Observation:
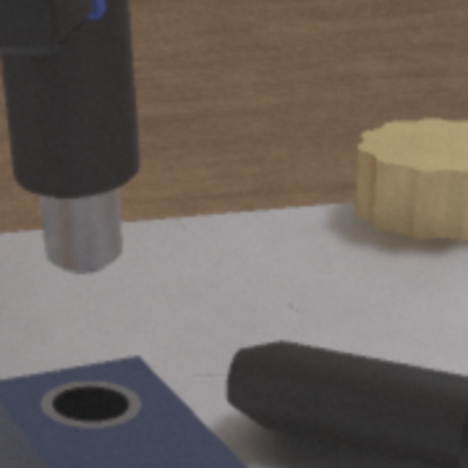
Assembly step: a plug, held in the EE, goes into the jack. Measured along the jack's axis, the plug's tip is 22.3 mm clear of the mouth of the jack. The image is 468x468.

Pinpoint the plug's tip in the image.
(84, 259)
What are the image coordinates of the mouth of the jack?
(90, 404)
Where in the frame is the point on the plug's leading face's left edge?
(57, 261)
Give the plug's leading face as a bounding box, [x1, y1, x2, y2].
[57, 245, 112, 274]
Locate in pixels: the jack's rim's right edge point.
(129, 404)
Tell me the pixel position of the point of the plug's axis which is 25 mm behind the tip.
(69, 90)
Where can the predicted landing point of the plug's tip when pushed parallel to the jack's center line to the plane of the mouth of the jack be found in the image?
(86, 409)
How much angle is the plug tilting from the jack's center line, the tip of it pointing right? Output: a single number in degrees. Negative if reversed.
4
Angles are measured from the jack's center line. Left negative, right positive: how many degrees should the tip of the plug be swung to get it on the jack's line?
-4°
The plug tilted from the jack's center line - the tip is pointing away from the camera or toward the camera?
away
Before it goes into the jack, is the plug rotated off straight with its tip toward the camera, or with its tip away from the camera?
It's rotated with its tip away from the camera.
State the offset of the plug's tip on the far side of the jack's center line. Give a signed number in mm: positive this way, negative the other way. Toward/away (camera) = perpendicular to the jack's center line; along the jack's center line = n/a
-1.5
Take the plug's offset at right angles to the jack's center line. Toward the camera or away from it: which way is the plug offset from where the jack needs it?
Toward
